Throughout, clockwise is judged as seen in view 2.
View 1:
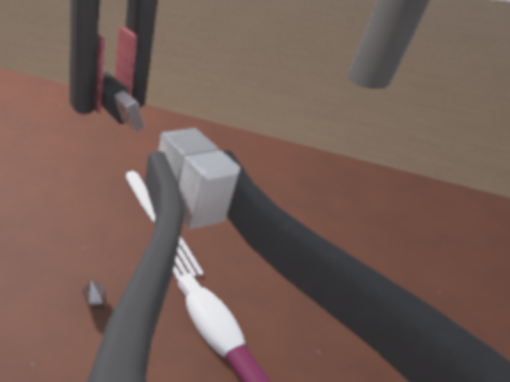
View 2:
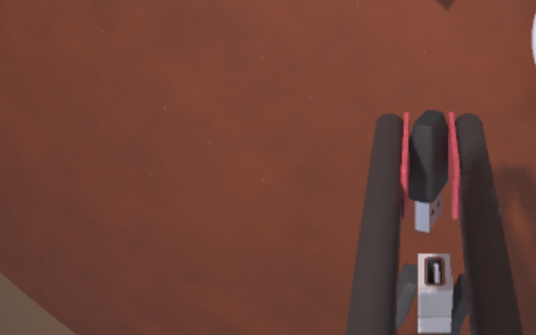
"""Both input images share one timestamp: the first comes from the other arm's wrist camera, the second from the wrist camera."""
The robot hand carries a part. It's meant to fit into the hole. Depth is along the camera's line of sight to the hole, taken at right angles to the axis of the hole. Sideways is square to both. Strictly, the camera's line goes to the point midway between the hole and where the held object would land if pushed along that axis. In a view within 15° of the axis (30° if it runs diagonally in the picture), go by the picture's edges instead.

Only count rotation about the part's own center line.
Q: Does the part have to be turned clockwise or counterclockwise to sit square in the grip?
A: Counterclockwise
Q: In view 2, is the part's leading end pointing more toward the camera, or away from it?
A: Away
